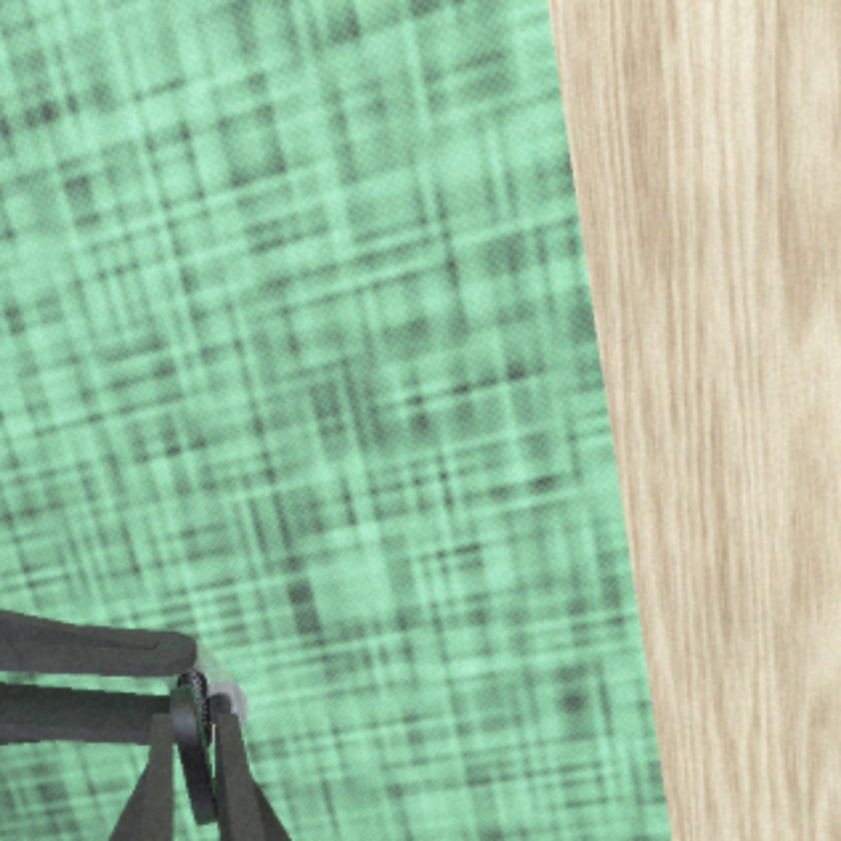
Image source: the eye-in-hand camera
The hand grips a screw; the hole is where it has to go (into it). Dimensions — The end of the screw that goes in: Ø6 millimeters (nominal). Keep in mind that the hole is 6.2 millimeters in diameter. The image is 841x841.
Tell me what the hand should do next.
Tilt the screw's tail end 14 degrees right and 4 degrees down in the image, pivoting on its tip. Shift the screw 6 mm right and 7 mm down in the image. Then guide it straight in.
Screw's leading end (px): (191, 683)
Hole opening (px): (218, 710)
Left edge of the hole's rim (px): (202, 712)
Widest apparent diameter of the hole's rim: 32 px
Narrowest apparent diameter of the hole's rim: 28 px
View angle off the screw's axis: 18 degrees
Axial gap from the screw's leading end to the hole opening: 2 mm
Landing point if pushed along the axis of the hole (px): (189, 680)
